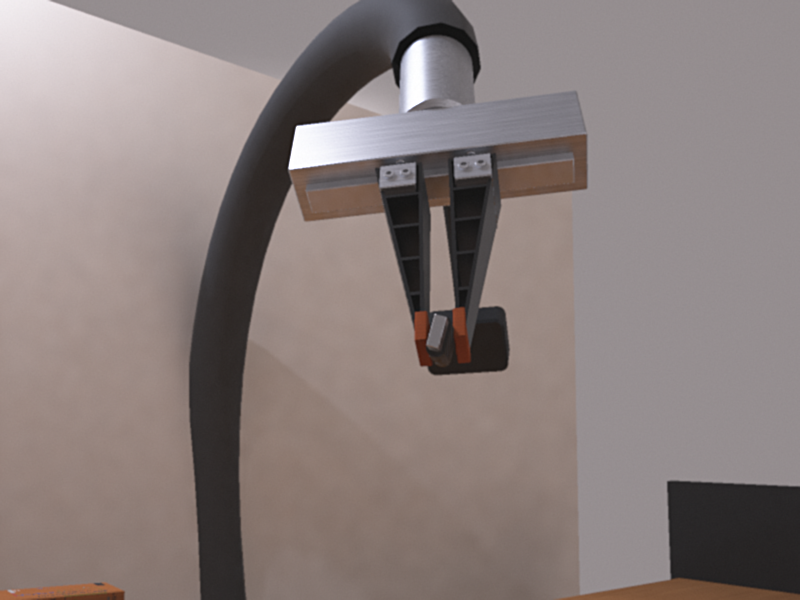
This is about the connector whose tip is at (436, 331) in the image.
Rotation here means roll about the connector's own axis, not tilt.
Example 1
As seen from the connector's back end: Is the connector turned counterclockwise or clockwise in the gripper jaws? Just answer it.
counterclockwise
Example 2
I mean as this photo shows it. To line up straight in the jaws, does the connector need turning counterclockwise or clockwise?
counterclockwise
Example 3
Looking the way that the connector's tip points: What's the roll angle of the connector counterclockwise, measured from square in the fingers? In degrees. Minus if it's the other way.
20
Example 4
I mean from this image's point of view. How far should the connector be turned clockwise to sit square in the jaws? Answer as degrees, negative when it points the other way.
-20
